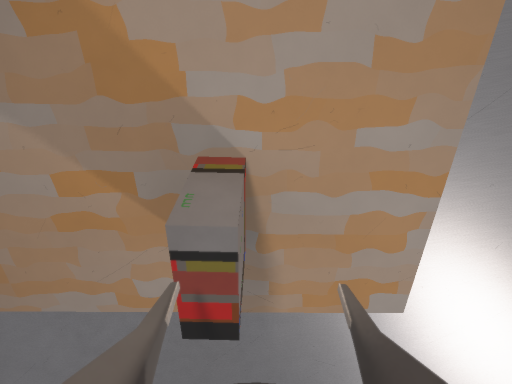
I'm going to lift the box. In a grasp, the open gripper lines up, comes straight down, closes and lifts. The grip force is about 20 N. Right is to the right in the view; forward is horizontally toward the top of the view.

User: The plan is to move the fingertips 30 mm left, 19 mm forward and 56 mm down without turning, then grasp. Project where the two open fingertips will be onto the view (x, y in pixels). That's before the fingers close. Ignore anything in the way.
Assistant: [146, 190] and [269, 191]

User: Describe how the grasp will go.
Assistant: It's held firmly, and lifts cleanly.
